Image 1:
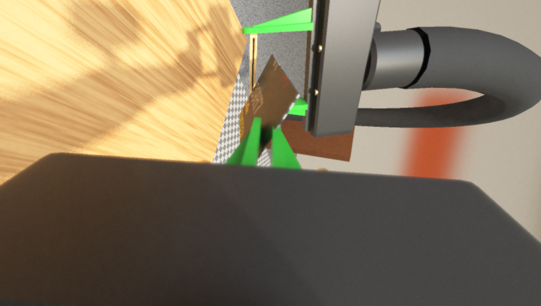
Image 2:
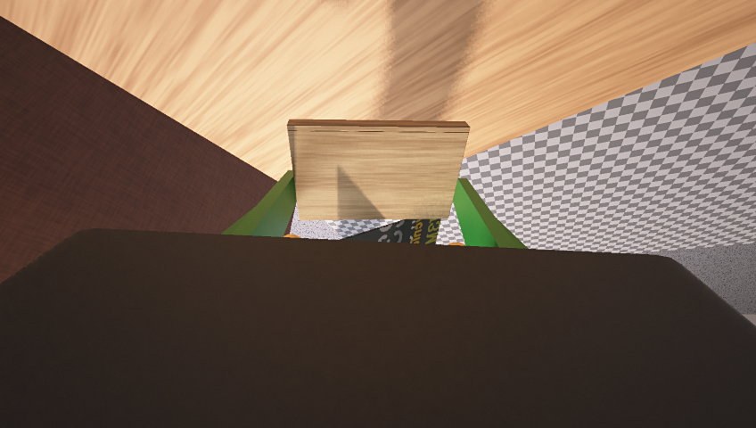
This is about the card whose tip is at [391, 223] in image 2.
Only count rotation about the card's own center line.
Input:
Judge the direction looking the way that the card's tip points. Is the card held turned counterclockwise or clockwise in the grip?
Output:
Clockwise
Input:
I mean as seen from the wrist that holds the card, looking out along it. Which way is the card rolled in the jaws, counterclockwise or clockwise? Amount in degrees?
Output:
26.2° clockwise
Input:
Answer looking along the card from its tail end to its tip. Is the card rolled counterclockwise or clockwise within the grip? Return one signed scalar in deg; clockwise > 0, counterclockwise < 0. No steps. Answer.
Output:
26.2
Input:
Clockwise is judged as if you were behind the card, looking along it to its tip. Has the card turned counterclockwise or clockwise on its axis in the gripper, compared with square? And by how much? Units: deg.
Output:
26.2° clockwise
